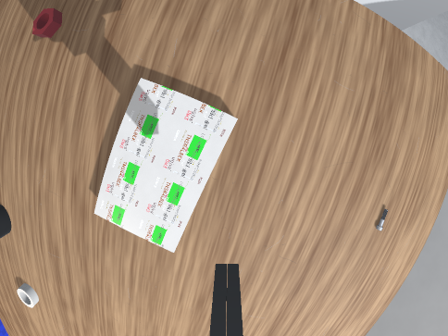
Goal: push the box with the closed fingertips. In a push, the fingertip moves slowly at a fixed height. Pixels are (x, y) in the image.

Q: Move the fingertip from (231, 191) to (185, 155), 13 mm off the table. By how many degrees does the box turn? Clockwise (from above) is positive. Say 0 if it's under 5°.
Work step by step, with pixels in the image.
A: In the image, it goes mostly left.
The center of mass is at (158, 167).
The push's line passes above the center of mass.
Pushing left, above the center of mass, turns it counterclockwise.
Answer: -21
